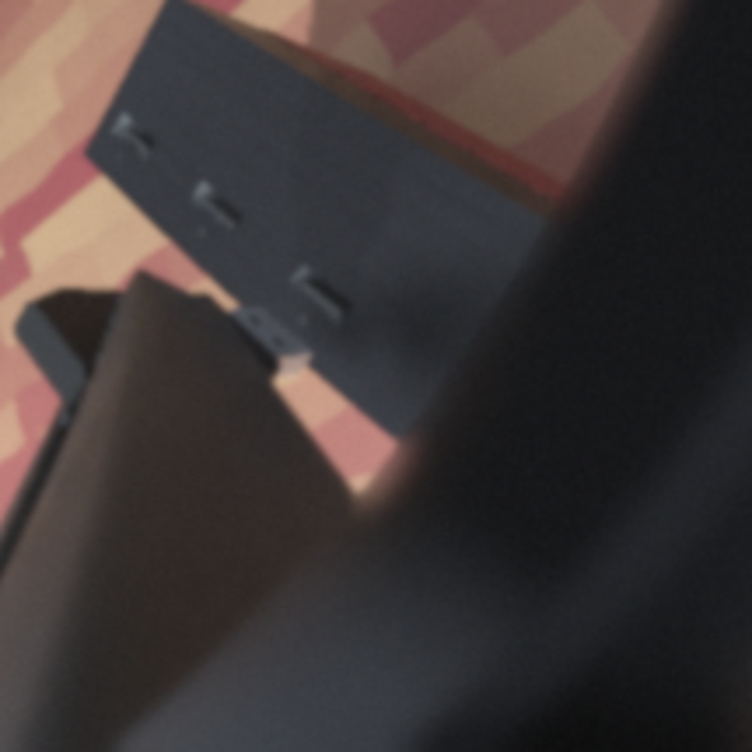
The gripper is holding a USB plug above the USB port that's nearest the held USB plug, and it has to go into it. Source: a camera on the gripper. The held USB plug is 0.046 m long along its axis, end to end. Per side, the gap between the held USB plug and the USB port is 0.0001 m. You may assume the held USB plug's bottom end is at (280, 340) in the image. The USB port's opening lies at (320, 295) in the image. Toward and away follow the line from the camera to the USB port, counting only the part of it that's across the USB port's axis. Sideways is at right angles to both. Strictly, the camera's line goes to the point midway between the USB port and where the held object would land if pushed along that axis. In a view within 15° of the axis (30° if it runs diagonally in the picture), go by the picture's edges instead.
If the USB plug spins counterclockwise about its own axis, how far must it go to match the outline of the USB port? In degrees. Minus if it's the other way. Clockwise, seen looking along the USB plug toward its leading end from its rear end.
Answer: 1
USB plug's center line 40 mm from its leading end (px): (85, 350)
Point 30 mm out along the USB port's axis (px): (201, 294)
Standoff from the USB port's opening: 9.0 mm
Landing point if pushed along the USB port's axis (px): (312, 337)
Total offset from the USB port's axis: 7.4 mm
